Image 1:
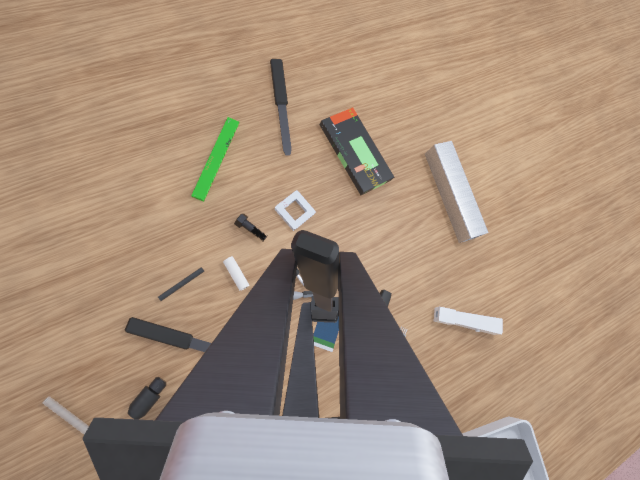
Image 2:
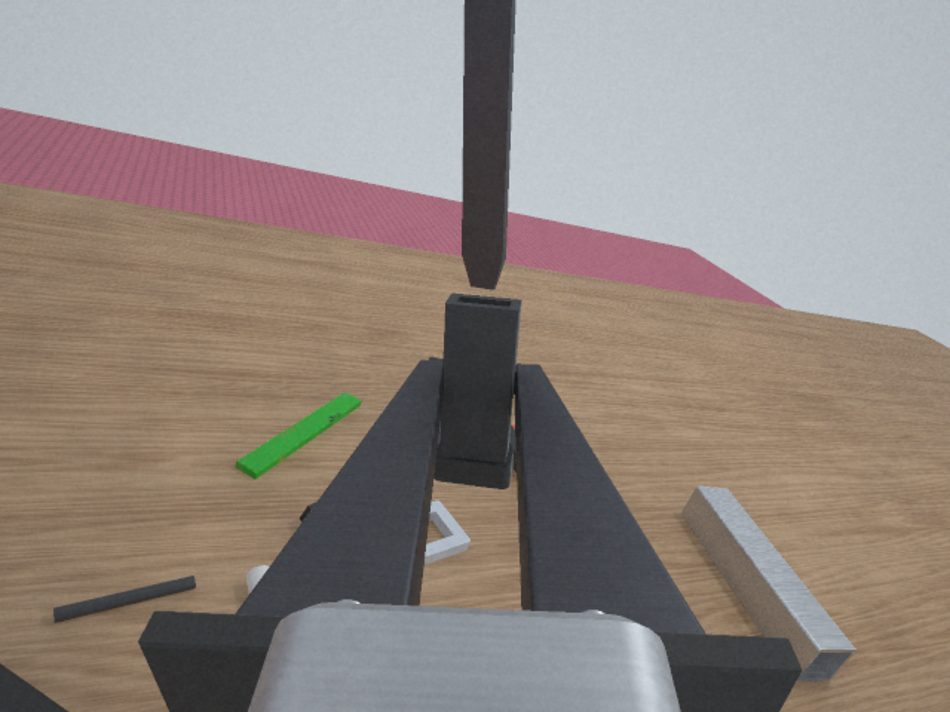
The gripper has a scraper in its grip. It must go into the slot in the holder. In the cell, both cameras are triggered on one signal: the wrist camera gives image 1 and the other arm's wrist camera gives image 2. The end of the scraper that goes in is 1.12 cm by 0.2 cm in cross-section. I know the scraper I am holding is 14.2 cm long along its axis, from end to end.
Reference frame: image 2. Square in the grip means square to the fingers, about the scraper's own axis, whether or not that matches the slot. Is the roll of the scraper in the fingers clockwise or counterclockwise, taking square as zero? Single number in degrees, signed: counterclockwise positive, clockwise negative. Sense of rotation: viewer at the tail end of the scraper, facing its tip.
-19.7
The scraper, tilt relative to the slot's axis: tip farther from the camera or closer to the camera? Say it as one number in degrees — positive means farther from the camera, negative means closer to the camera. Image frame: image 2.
-0.2
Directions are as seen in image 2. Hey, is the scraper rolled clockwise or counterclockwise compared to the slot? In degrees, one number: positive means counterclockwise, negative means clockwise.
-19.7
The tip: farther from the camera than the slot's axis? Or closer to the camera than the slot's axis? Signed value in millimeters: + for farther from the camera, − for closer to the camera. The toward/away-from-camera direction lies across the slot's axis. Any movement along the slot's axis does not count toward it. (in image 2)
-5
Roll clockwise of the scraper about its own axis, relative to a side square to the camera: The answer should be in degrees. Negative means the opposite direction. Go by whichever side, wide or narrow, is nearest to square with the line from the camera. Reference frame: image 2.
27.0
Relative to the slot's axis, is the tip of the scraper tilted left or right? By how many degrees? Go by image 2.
2.0° right
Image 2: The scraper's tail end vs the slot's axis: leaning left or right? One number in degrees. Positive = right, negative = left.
-2.0
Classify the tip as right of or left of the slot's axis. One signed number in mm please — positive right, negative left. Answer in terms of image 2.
-1
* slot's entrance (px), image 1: [324, 303]
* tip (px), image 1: [324, 309]
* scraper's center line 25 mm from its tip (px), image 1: [323, 302]
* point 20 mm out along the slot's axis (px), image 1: [325, 298]
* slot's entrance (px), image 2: [484, 301]
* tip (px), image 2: [482, 288]
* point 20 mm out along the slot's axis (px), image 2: [489, 223]
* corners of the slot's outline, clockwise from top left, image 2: [459, 296], [511, 301], [509, 306], [456, 301]
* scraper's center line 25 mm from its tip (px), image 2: [485, 184]
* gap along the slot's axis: 5 mm
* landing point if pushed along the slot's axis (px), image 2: [481, 306]
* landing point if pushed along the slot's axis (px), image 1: [324, 310]
